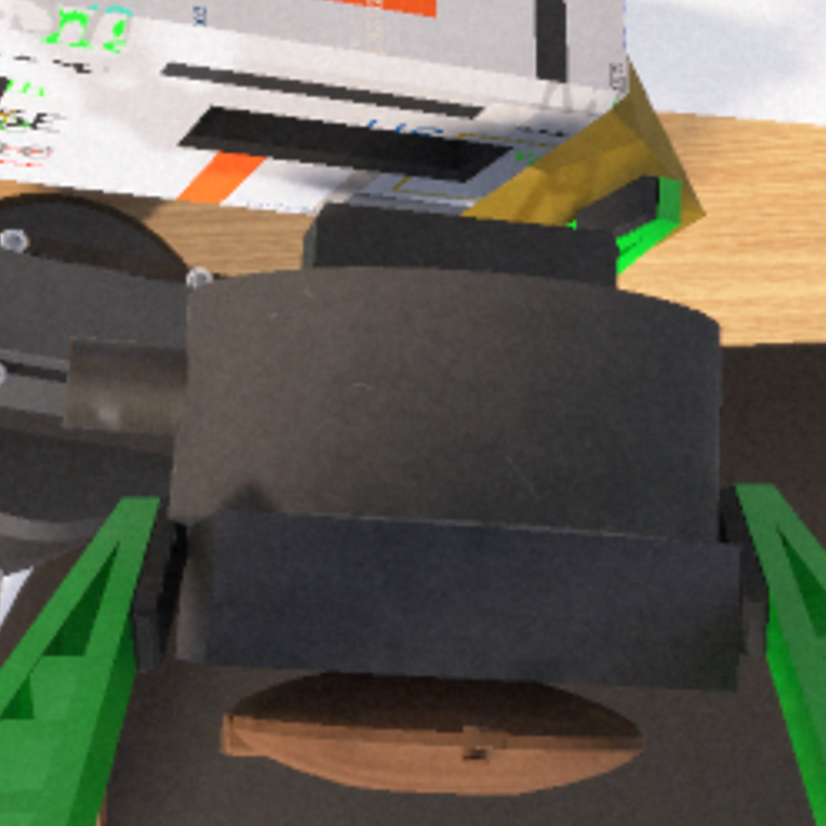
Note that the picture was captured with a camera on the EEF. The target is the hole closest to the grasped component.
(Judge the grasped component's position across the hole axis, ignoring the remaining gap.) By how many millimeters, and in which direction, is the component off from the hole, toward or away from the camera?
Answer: 7 mm toward the camera
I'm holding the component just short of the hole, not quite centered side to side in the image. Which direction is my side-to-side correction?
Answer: Leftward.
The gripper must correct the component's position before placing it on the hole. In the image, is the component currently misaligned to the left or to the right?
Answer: To the right
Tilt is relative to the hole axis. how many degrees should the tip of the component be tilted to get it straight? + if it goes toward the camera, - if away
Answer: -4°
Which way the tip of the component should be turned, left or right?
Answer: It should be turned to the left.
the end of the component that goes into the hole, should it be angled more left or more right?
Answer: left
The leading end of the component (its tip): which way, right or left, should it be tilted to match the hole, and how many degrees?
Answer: Left, 4°
